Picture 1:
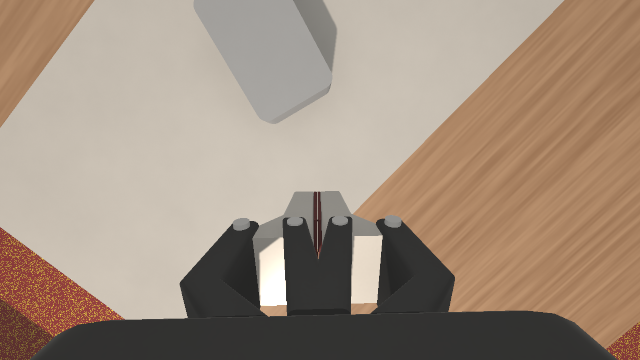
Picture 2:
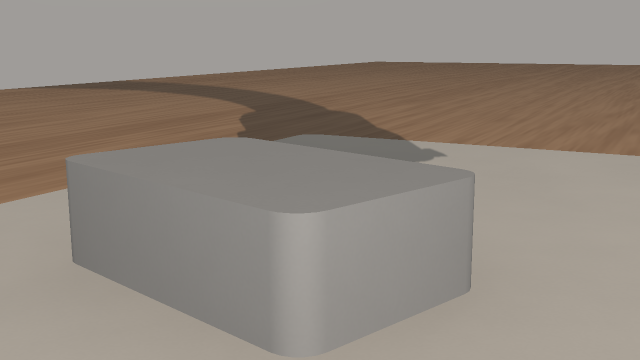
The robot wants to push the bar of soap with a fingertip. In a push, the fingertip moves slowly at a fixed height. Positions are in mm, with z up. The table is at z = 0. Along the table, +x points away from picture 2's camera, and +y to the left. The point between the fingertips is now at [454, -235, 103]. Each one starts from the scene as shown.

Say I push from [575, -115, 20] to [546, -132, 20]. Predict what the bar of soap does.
It slides, and turns counterclockwise by about 15° (seen from above).

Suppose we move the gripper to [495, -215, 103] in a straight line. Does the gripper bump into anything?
No

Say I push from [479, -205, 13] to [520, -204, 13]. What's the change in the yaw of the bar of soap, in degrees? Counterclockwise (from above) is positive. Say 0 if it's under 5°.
14

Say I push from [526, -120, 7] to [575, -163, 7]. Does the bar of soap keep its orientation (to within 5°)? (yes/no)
no

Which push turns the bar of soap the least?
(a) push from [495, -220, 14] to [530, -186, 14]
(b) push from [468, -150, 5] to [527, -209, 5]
(a)

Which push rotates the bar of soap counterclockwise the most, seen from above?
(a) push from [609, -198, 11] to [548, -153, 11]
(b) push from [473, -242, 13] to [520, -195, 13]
(a)

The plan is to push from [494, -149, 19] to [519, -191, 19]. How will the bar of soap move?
It slides, and turns counterclockwise by about 35° (seen from above).
